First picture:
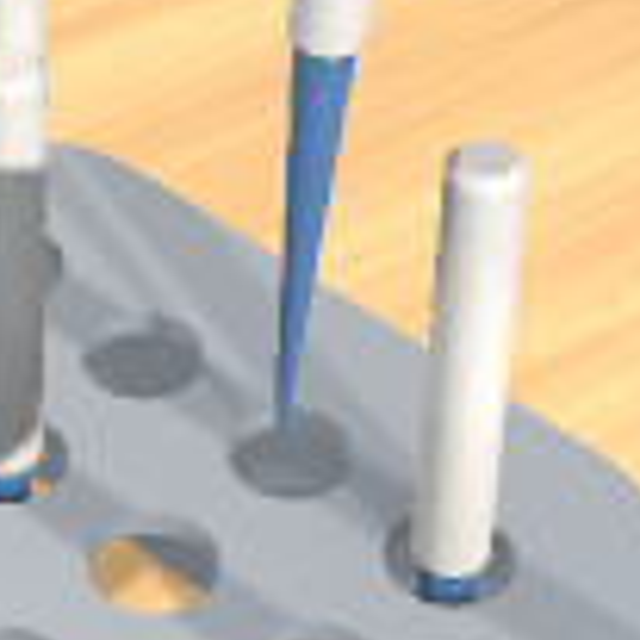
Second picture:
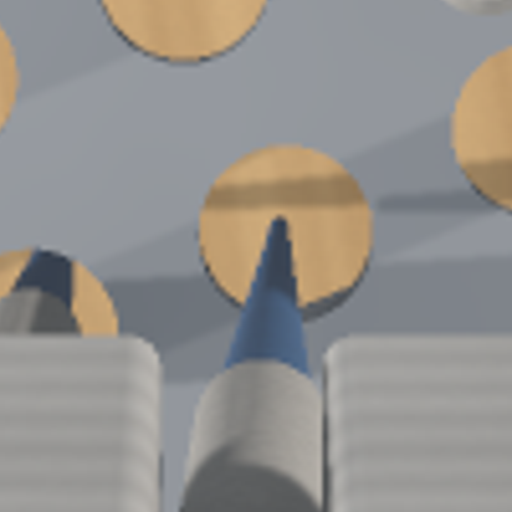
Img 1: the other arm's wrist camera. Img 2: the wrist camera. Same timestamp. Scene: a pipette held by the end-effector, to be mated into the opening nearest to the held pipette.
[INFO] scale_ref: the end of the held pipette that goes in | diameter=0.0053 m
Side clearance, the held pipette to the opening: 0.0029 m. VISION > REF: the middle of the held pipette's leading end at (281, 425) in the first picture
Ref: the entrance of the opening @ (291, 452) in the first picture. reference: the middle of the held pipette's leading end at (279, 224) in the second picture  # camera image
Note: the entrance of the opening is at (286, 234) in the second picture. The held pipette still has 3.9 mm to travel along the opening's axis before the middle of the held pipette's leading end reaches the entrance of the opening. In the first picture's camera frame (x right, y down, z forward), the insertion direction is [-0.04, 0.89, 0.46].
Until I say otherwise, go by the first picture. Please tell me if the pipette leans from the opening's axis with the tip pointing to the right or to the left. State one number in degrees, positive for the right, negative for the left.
-2
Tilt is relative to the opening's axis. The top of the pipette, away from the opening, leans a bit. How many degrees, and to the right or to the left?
2° to the right
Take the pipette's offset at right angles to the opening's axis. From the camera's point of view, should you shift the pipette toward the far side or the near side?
The far side
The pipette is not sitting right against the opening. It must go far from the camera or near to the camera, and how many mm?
Far from the camera, by 1.1 mm.
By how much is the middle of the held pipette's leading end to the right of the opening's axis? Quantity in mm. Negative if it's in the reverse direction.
-1.0
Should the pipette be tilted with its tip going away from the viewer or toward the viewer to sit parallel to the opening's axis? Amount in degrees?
1 deg toward
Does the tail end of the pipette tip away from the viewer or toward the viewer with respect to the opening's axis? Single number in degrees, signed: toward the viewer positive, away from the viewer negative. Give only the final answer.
1
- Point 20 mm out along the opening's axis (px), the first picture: (302, 270)
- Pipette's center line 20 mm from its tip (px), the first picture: (301, 244)
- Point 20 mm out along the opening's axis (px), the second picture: (291, 309)
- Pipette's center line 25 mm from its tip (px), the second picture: (270, 334)
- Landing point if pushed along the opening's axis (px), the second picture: (278, 211)
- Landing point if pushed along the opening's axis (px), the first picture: (278, 460)
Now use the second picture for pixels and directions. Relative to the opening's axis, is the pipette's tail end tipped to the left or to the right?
Left
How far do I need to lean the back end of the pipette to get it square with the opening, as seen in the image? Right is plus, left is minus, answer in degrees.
2°
